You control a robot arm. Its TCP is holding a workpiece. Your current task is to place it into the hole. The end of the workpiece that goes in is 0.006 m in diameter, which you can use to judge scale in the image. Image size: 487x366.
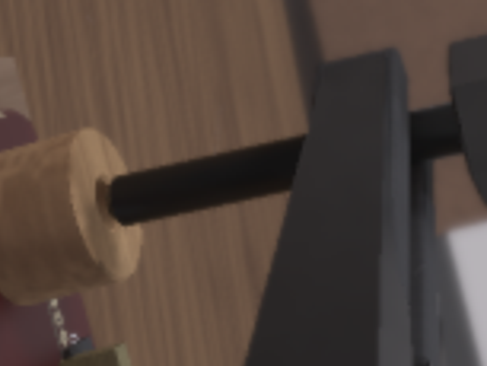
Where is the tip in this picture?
(112, 203)
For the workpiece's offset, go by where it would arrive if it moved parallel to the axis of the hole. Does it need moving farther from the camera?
Yes.
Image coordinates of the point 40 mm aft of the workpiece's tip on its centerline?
(447, 129)
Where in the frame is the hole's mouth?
(108, 203)
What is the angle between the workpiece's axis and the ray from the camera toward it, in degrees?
68 deg
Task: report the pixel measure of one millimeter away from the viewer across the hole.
3.2
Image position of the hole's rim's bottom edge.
(115, 228)
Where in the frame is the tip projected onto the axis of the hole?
(129, 197)
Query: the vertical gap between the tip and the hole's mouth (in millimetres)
2.8 mm
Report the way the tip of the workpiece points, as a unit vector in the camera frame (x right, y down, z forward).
[-0.96, 0.23, 0.18]
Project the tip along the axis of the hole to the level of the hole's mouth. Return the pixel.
(91, 209)
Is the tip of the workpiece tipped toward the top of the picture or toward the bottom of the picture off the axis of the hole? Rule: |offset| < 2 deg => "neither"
Up
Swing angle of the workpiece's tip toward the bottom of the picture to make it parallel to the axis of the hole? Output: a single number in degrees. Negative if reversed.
3
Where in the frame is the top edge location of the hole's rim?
(102, 177)
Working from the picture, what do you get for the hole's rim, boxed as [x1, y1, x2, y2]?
[97, 177, 120, 228]
